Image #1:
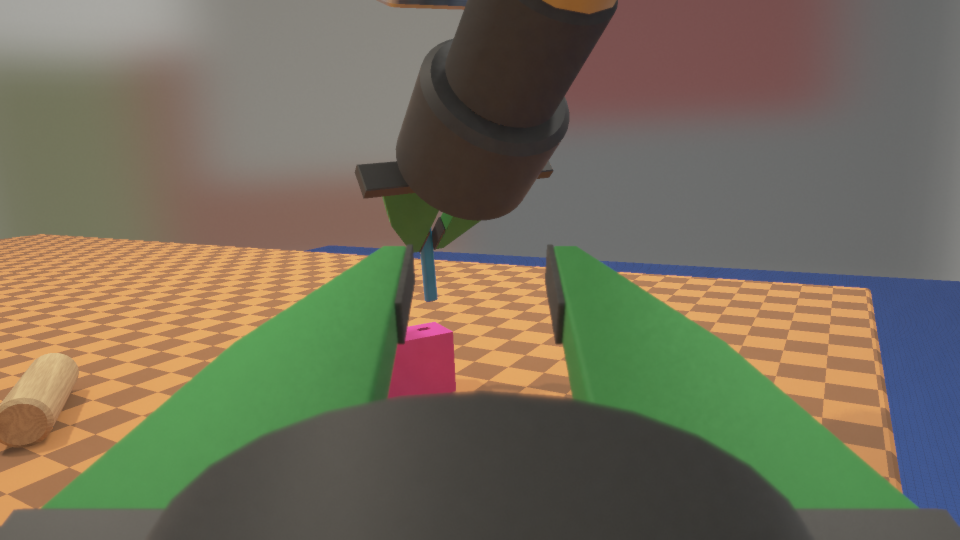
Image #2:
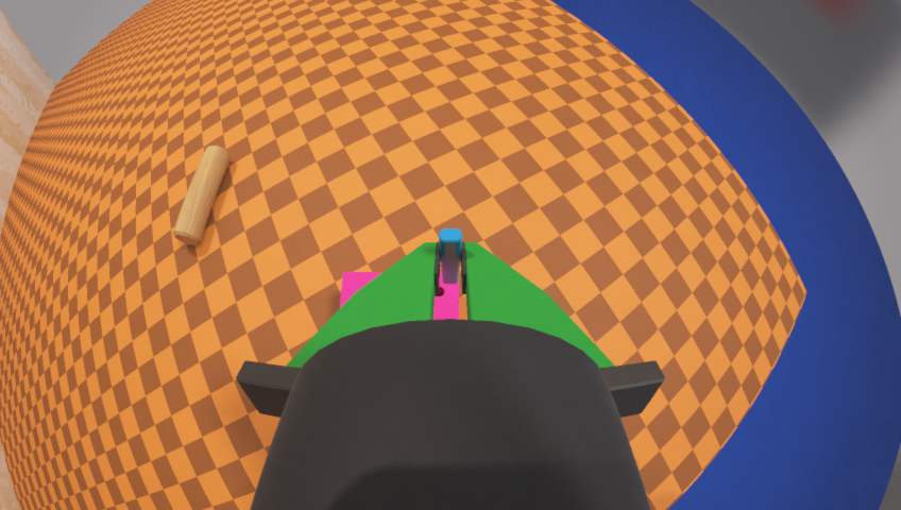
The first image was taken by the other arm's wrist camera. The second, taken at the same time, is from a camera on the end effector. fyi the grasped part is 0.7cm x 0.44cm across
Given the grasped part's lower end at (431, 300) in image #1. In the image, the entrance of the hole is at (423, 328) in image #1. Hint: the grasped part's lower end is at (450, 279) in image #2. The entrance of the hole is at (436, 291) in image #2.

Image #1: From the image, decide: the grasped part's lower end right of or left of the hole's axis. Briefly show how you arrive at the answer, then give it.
Leading end at (431, 300), hole at (423, 328)
Gap along the axis ≈ 13.7 mm
Pushed straight in, it lands at (432, 326)
Its miss has a component of 9.3 px right
Scale that way ≈ 1.94 px/mm
Offset = 9.3 / 1.94 = 4.8 mm
Answer: Right

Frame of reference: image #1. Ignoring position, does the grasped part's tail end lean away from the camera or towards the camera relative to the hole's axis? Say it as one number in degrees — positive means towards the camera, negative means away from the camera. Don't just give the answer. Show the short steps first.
If it were straight, the grasped part would be seen about 76° from end-on
It's seen about 75° from end-on
Its tail end leans 76 - 75 = 1° towards the camera, so its leading end points away from the camera
Answer: 1

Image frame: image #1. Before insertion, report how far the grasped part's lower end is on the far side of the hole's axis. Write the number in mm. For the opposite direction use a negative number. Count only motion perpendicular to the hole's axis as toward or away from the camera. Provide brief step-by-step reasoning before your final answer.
Image #1: leading end at (431, 300), hole at (423, 328)
Image #2: leading end at (450, 279), hole at (436, 291)
Let g be the gap along the axis, d the offset away from image #1's camera, and s the offset to the right in image #1
s ≈ 4.8 mm
In image #1 it looks 14.3 mm out along the axis: 0.96 g + 0.28 d = 14.3
In image #2 it looks 5.0 mm out along the axis: 0.24 g + 0.88 d - 0.4 s = 5.0
Solving: g = 13.7 mm, d = 4.1 mm
Answer: 4.1

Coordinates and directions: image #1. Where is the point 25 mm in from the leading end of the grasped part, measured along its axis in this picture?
(426, 253)

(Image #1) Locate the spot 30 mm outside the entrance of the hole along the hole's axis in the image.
(420, 271)

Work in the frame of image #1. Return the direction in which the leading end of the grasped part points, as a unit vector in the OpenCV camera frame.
[0.07, 0.97, 0.21]

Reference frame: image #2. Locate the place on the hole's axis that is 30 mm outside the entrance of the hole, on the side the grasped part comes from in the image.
(436, 271)

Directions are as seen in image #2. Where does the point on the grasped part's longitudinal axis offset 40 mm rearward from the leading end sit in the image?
(450, 243)

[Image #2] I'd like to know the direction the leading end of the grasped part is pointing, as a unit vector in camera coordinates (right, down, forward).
[0.00, 0.35, 0.94]

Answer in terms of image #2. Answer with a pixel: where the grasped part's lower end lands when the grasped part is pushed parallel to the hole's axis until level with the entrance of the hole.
(449, 287)
